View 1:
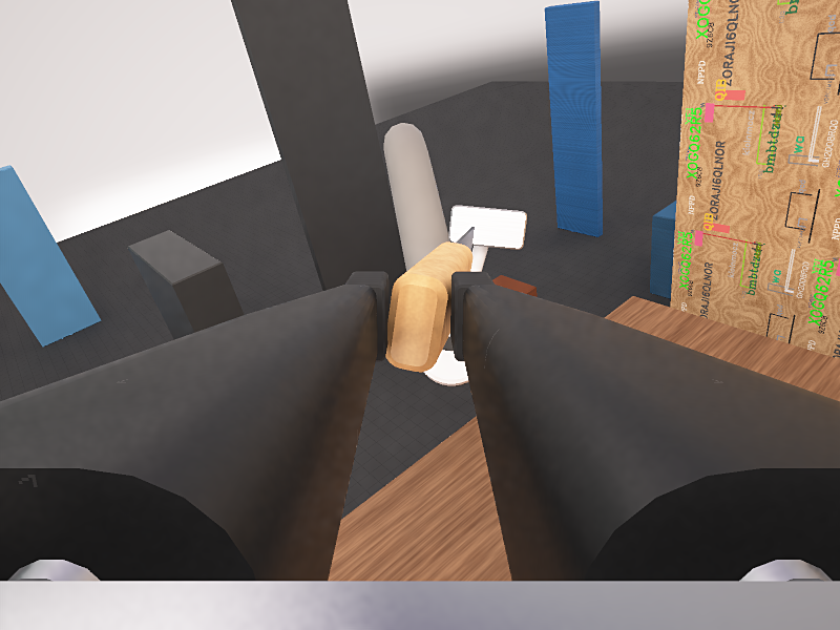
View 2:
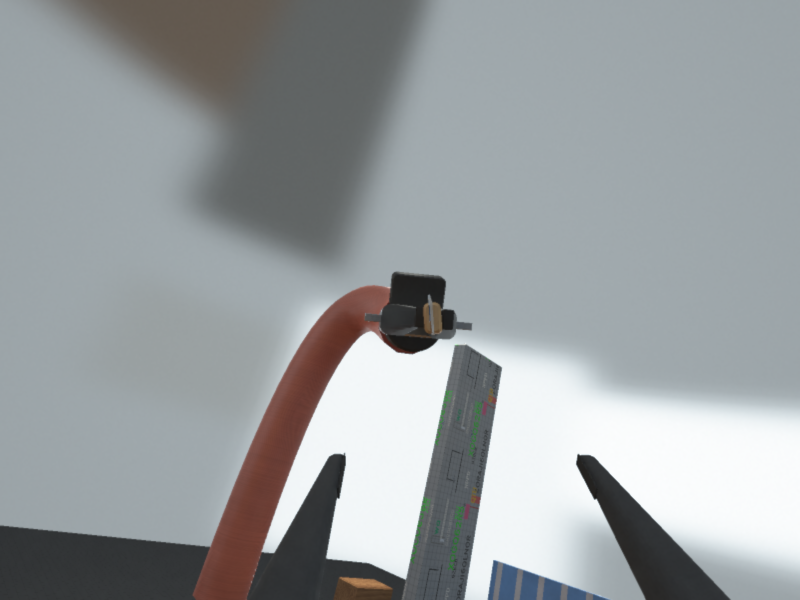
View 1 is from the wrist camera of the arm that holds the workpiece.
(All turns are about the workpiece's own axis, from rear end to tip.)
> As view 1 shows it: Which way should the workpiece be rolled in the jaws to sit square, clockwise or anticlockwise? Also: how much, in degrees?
Anticlockwise, 8.7 deg
